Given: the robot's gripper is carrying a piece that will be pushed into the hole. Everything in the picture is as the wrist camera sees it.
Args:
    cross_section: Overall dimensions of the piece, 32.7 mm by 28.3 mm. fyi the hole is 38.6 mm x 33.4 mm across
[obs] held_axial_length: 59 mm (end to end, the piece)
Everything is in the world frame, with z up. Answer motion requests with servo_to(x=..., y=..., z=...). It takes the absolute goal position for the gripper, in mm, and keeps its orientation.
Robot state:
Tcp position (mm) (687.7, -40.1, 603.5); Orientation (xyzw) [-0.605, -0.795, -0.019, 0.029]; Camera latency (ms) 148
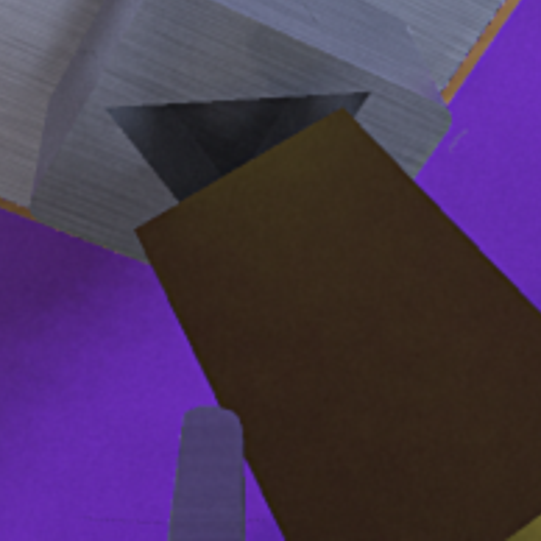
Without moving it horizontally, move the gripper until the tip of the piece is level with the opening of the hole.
servo_to(x=687.7, y=-40.1, z=595.2)
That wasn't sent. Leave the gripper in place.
servo_to(x=687.7, y=-40.1, z=603.5)
